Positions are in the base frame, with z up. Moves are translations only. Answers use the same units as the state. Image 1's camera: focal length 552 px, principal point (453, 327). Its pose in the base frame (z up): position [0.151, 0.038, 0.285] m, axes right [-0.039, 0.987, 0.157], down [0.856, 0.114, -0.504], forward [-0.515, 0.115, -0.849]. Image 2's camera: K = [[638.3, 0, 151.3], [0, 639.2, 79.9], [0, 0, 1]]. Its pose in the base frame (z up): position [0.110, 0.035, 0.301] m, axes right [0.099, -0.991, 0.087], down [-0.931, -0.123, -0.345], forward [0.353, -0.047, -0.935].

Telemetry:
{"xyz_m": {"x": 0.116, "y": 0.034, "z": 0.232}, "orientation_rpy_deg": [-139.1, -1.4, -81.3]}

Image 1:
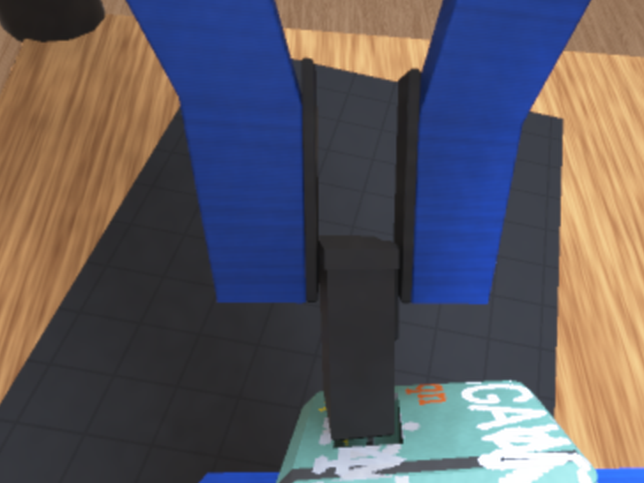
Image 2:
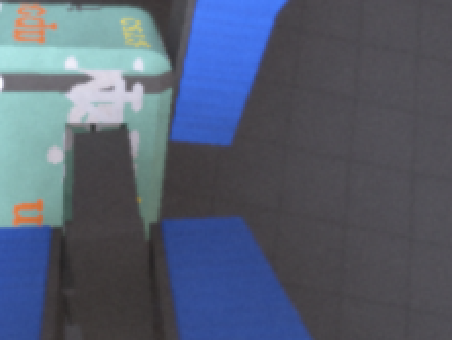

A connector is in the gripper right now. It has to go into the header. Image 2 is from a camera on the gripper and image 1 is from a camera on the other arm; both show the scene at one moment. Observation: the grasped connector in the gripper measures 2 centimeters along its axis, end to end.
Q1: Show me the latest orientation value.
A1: [-139.1, -1.4, -81.3]
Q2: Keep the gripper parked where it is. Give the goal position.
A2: {"x": 0.116, "y": 0.034, "z": 0.232}
